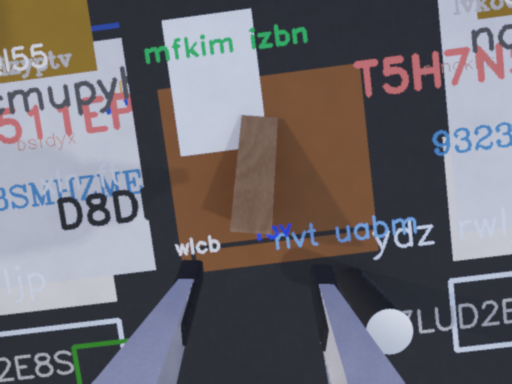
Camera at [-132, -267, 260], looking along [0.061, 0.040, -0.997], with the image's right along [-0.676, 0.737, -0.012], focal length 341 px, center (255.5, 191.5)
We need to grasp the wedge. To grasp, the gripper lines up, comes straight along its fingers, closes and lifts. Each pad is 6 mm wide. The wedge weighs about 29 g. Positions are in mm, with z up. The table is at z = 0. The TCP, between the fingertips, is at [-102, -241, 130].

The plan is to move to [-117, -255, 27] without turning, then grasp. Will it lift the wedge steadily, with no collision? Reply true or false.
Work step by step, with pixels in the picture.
Open fingertips: [228, 194] and [288, 196]
Their height above the table: 27 mm
Way in: clear.
The fingers overlap it by 8 mm from their tips.
Width at the pads: 26 mm
Once gripped, the pads press on it head-on.
Weight: about 29 g
Center of mass: [254, 186]
The pads can hold that.
Answer: true
